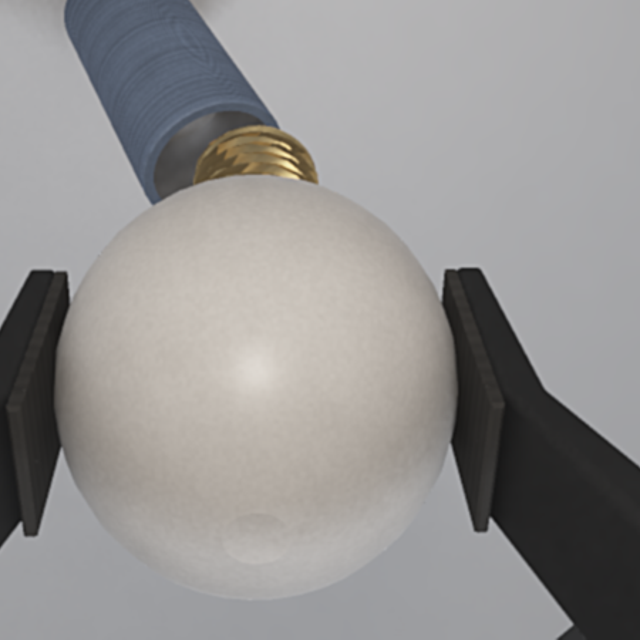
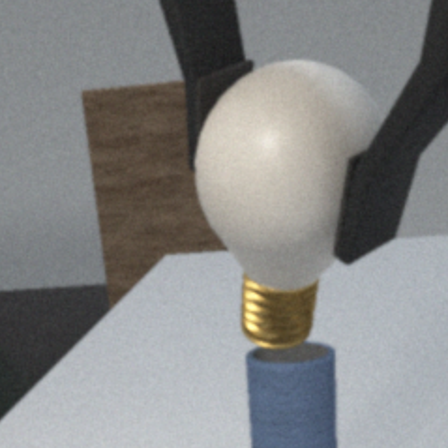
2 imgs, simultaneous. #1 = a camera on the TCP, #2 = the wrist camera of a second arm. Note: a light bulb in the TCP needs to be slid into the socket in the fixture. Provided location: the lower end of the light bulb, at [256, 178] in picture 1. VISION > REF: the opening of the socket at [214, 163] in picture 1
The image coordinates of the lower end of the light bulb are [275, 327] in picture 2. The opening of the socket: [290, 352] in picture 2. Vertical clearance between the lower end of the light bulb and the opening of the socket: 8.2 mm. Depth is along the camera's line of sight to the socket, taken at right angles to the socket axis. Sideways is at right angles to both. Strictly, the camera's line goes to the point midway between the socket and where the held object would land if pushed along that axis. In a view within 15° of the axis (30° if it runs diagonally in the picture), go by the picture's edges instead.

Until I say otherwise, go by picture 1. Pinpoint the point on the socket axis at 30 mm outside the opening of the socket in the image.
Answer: [273, 261]
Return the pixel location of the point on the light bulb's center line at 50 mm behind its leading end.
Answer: [256, 331]
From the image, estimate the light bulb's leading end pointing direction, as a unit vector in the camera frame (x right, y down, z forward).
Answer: [-0.02, -0.39, 0.92]
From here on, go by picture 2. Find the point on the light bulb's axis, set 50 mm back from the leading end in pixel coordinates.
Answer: [289, 199]
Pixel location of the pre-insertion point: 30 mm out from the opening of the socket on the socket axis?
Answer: [286, 265]
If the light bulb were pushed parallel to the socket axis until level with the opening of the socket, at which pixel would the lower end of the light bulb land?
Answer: [276, 350]
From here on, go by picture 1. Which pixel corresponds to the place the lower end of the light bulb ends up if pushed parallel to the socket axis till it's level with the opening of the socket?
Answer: [241, 154]
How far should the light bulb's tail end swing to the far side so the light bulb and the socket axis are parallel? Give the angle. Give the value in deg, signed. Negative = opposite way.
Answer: 22.9
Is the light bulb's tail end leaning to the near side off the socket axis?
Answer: yes
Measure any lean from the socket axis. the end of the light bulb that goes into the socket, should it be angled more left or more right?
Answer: left
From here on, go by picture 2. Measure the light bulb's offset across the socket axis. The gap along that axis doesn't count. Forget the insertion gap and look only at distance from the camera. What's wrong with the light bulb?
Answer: Too far from the camera.
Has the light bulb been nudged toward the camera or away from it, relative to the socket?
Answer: Away from it
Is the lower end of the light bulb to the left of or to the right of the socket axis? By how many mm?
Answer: left, 4.7 mm
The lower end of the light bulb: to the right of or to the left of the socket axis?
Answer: left
